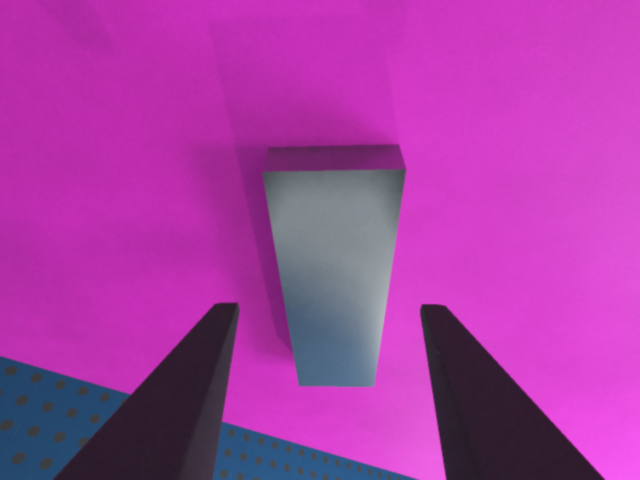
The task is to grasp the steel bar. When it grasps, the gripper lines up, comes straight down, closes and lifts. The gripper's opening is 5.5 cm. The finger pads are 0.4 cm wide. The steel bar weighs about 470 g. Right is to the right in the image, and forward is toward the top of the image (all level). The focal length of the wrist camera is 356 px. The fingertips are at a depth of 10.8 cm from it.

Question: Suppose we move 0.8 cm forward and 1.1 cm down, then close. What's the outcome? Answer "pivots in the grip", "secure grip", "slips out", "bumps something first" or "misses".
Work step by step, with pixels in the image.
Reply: Open fingertips: (241, 262) and (419, 263)
Their height above the table: 1.7 cm
Way in: clear.
Between the pads: nothing. They close 0.3 cm short of it.
Answer: misses

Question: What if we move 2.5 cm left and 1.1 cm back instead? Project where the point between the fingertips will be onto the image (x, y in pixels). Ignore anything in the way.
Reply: (250, 325)

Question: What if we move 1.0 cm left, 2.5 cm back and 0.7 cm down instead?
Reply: (300, 330)

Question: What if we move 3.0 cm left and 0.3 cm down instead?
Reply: (231, 297)

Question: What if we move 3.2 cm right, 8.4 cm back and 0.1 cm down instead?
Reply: (394, 415)
